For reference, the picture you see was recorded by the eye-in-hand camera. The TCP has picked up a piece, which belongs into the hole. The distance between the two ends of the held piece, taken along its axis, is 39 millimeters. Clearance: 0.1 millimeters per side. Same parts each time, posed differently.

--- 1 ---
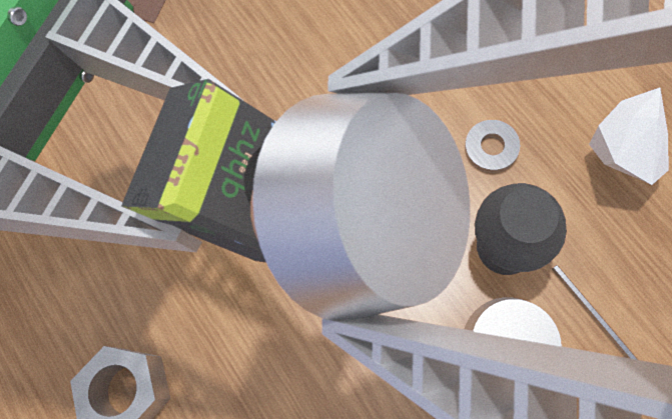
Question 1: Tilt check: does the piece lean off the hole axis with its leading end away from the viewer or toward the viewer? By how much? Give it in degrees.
0 degrees

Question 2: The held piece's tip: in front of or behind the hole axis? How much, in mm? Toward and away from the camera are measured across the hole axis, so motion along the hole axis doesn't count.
in front, 5.3 mm
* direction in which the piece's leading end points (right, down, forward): [-0.73, 0.09, 0.68]

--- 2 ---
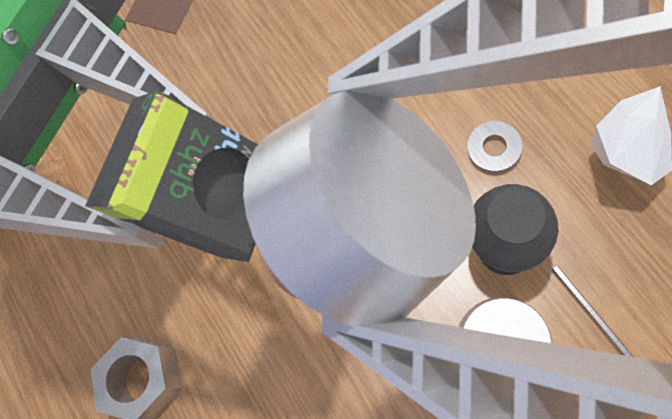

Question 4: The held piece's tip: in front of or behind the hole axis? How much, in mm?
behind, 1.9 mm
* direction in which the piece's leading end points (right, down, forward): [-0.60, 0.46, 0.65]

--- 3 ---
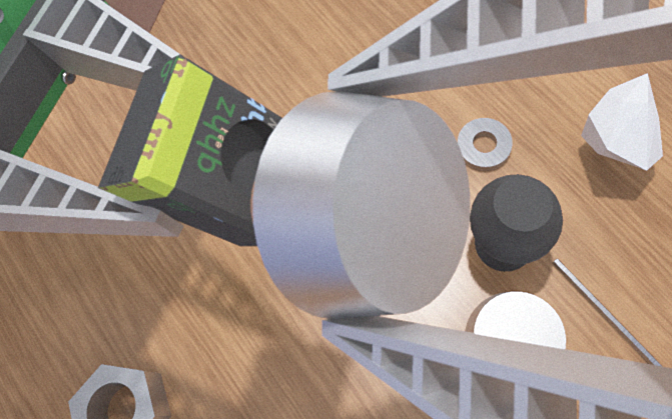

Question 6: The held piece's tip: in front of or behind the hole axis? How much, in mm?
in front, 2.3 mm
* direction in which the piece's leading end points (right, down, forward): [-0.73, -0.01, 0.68]

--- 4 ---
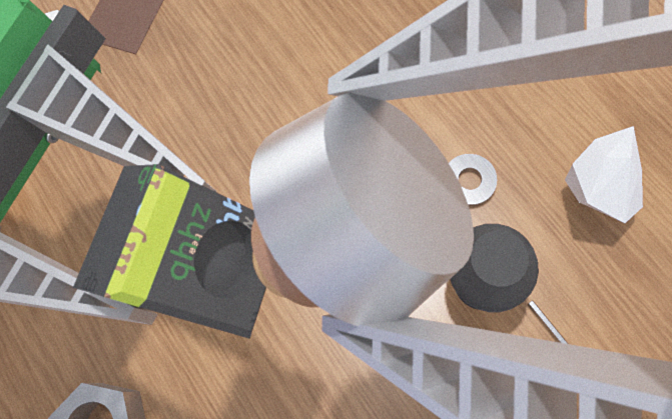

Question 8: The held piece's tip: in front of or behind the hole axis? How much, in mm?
0.0 mm
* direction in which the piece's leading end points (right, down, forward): [-0.68, 0.49, 0.55]

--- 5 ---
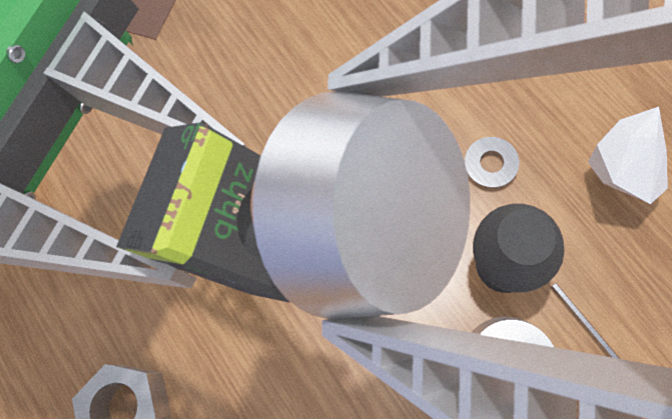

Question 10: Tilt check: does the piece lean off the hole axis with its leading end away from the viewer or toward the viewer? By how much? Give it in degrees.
toward, 1 degree

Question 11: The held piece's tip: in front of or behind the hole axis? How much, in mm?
in front, 5.3 mm
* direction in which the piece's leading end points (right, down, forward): [-0.73, -0.01, 0.68]
